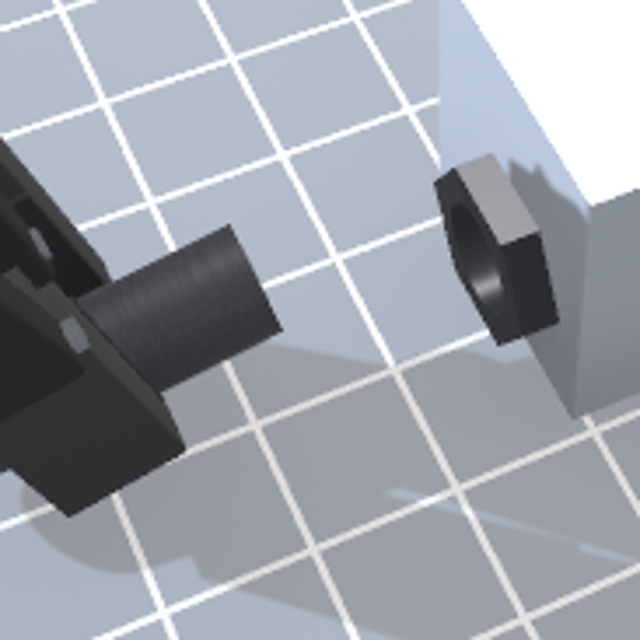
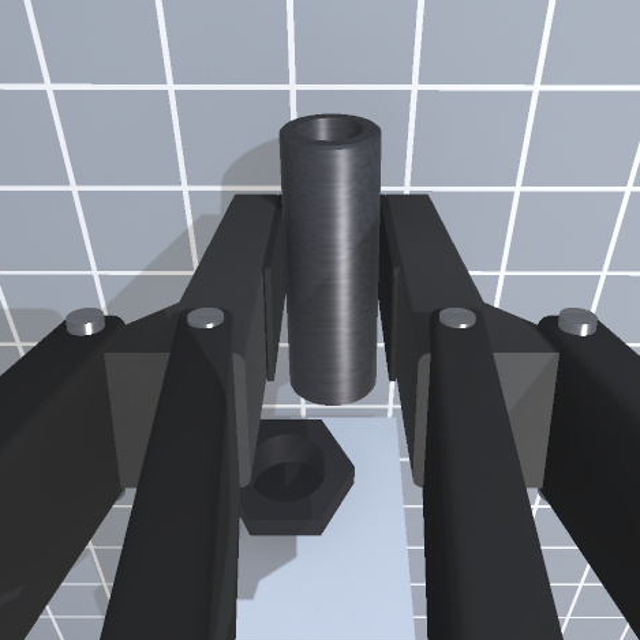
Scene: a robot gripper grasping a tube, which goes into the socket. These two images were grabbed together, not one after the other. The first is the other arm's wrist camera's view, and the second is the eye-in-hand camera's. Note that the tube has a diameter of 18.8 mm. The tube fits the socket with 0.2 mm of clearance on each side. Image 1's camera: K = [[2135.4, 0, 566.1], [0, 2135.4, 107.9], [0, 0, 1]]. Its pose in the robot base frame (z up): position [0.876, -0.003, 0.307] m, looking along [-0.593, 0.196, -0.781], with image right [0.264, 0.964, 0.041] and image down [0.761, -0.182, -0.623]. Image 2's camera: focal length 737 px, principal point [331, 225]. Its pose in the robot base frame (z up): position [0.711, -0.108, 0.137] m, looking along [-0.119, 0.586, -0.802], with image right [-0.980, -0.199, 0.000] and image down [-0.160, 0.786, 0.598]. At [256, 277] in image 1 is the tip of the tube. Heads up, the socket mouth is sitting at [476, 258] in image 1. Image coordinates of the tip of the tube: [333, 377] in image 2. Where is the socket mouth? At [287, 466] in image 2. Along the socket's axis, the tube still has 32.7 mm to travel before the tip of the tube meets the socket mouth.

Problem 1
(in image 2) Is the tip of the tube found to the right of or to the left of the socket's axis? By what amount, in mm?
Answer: 11.1 mm right
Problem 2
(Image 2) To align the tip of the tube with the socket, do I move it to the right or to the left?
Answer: Left
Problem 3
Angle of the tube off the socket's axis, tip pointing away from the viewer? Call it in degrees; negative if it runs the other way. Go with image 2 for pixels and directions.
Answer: -10.0
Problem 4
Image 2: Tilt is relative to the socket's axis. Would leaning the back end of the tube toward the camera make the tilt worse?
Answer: No
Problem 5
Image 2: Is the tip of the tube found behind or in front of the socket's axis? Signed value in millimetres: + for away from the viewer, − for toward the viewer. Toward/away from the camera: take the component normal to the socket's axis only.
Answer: -0.9
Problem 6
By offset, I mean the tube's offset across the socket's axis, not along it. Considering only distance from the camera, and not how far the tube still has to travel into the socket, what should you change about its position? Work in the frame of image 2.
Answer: Move it farther from the camera
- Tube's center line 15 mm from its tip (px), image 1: [168, 321]
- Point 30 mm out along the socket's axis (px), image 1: [300, 326]
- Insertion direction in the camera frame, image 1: [0.89, -0.33, 0.31]
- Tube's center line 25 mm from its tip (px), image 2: [331, 278]
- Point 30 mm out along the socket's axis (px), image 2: [282, 384]
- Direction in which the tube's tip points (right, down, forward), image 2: [0.01, 0.89, 0.45]
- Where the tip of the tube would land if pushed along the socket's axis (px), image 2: [332, 467]
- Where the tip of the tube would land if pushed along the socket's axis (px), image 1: [447, 205]
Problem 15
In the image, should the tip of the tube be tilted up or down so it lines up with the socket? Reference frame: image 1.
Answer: down
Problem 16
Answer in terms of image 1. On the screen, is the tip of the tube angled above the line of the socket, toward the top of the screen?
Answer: Yes
